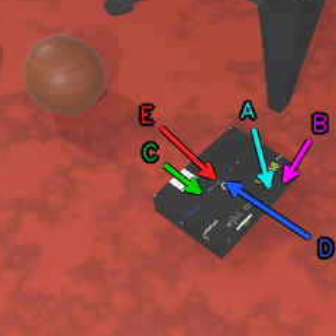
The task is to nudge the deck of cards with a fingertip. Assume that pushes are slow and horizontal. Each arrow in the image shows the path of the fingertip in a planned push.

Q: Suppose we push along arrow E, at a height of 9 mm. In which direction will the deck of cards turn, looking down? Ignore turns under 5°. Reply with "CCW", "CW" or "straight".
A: straight
